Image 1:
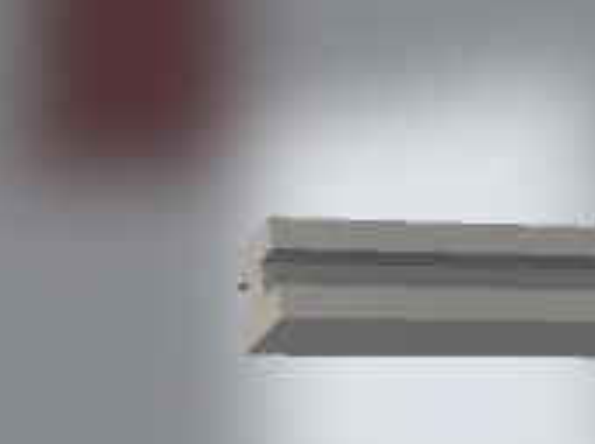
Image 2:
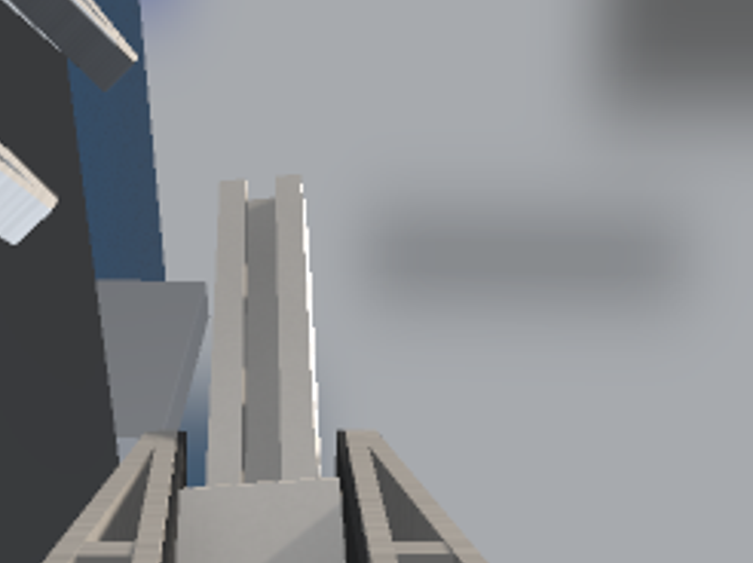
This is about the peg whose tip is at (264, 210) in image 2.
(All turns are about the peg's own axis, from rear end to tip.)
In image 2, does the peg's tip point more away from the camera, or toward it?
away
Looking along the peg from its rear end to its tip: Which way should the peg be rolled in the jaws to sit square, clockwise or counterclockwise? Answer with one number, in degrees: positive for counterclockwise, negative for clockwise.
-7
